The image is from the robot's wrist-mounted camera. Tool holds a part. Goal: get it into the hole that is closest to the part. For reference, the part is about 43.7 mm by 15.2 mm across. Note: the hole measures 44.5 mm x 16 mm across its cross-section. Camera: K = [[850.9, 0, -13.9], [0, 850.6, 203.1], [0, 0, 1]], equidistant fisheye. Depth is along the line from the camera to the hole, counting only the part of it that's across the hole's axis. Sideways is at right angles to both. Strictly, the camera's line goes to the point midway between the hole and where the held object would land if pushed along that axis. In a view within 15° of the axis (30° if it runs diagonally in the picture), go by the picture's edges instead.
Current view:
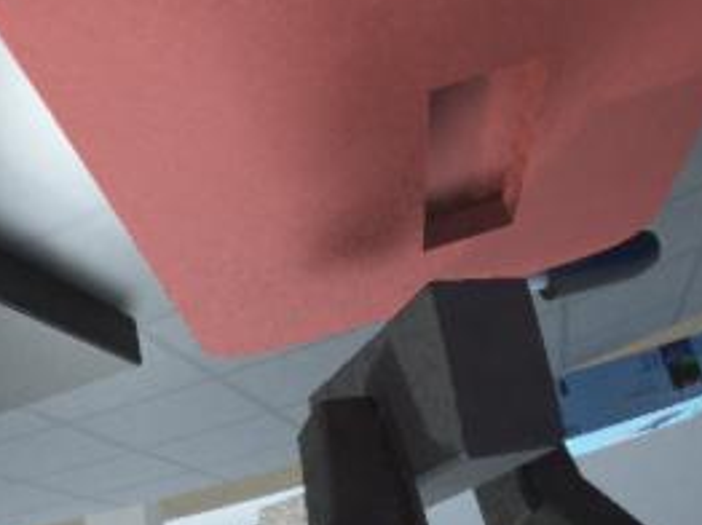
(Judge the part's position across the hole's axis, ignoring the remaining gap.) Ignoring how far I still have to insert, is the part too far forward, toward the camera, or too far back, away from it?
It's too far back.
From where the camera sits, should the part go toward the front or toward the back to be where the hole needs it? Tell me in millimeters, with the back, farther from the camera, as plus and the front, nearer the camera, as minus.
-13 mm
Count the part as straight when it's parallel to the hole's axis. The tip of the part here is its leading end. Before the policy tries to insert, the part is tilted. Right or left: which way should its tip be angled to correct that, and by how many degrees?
Left, 4 degrees
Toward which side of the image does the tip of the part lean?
Right
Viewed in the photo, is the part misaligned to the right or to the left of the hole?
Left
